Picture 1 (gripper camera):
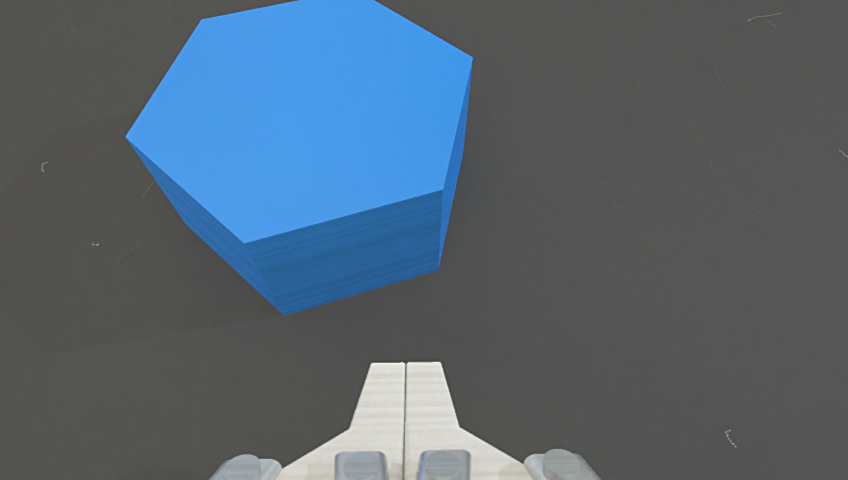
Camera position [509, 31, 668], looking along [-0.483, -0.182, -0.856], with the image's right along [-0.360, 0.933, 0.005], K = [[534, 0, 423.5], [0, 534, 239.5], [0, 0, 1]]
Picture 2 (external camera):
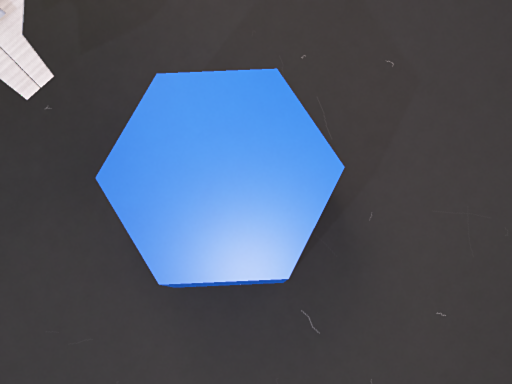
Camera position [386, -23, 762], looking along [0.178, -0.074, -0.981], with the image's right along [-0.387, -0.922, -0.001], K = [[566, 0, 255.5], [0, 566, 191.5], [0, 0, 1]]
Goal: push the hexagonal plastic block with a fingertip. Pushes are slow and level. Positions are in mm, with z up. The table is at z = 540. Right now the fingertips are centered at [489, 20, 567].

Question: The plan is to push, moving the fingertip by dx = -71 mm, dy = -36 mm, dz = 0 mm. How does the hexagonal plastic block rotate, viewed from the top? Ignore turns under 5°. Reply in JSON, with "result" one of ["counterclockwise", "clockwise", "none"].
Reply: {"result": "counterclockwise"}
